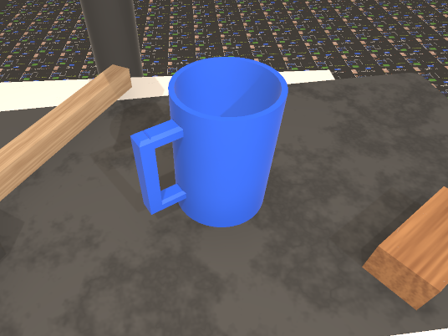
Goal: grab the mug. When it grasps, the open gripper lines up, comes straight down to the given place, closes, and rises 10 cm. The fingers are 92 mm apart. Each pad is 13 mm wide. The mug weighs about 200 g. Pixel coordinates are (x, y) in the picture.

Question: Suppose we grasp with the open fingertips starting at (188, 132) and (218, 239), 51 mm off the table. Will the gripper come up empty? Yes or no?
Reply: Yes
